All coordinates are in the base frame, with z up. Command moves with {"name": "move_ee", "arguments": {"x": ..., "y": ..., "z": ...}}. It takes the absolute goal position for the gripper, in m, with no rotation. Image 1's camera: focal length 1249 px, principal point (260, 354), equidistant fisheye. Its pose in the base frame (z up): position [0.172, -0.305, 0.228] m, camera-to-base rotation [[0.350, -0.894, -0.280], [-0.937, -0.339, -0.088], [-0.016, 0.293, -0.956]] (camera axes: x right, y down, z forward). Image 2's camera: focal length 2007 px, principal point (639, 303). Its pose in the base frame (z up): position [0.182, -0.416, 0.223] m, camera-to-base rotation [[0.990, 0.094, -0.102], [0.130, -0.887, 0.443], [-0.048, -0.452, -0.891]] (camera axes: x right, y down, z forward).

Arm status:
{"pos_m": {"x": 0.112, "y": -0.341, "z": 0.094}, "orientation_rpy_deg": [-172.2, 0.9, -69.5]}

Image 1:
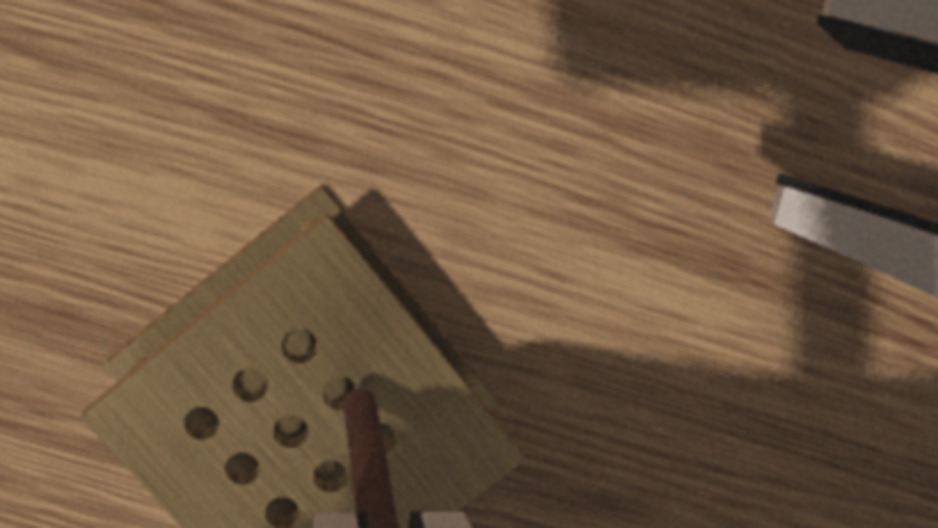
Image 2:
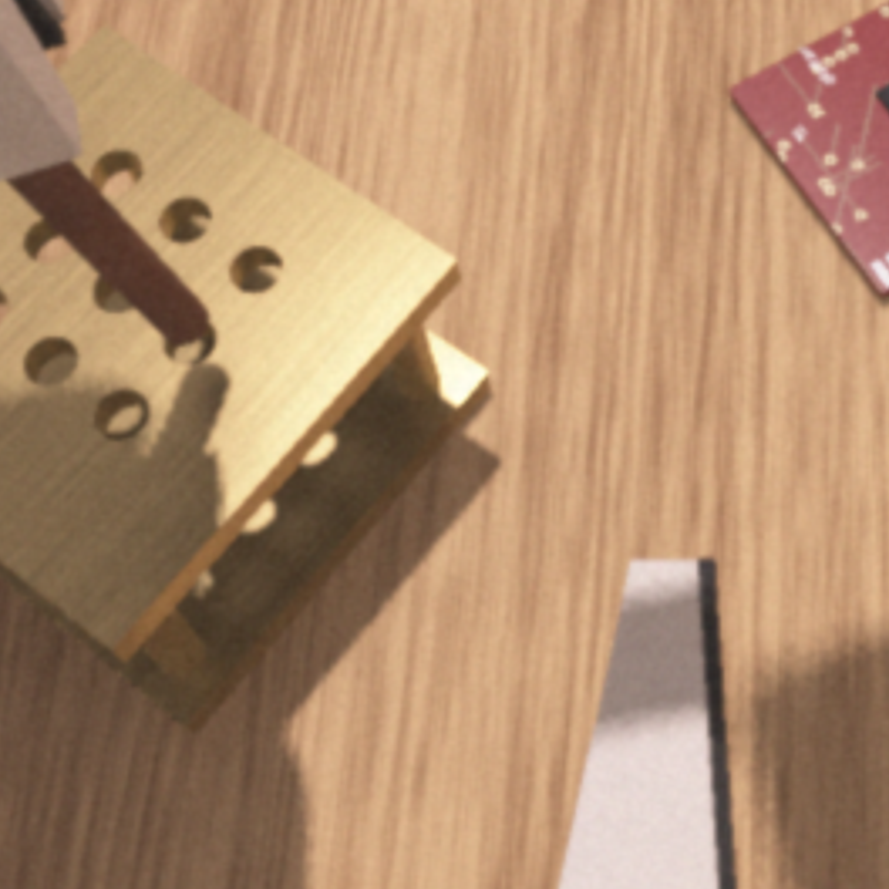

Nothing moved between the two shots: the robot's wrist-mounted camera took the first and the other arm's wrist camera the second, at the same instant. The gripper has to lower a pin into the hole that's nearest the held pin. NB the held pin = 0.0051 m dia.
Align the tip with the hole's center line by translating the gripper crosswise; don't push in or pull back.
{"name": "move_ee", "arguments": {"x": 0.110, "y": -0.339, "z": 0.094}}
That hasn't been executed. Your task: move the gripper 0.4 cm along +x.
{"name": "move_ee", "arguments": {"x": 0.116, "y": -0.341, "z": 0.094}}
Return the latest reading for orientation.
[-172.2, 0.9, -69.5]
